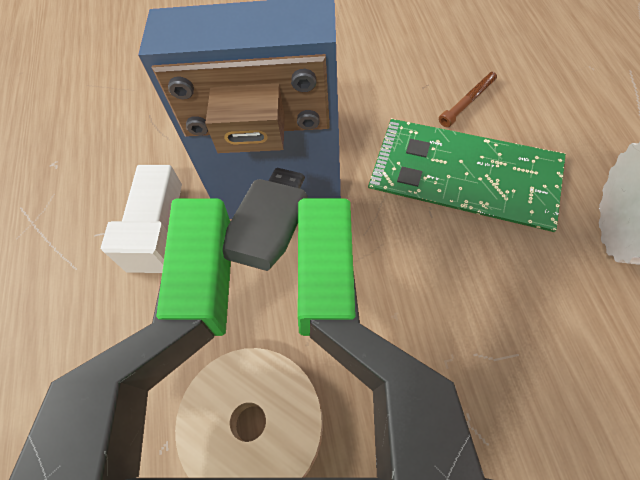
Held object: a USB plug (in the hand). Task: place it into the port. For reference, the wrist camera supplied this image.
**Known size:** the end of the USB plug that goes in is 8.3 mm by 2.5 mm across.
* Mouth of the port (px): (245, 137)
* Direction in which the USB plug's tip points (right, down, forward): [0.30, -0.72, 0.63]
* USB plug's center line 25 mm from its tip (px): (254, 243)
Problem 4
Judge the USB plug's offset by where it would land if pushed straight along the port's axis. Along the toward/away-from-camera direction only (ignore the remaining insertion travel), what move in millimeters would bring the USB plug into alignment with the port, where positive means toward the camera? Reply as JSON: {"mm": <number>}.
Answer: {"mm": 8.0}
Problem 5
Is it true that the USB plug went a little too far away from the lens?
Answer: Yes
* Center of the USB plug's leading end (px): (289, 173)
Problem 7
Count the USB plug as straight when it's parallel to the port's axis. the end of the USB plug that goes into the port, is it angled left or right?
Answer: right
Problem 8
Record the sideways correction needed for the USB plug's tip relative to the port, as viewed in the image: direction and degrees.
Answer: Left, 18.4°
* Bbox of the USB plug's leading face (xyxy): [274, 167, 305, 179]
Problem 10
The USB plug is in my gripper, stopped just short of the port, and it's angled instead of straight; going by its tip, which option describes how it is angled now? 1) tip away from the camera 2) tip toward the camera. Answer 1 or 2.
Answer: 1
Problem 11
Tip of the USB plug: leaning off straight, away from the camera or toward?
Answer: Away
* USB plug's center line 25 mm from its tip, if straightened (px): (287, 262)
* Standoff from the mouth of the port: 4.1 mm
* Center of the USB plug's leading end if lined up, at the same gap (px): (244, 150)
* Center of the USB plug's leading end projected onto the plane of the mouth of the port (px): (290, 160)
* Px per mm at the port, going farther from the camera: 2.7
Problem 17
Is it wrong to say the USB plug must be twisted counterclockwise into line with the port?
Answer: No
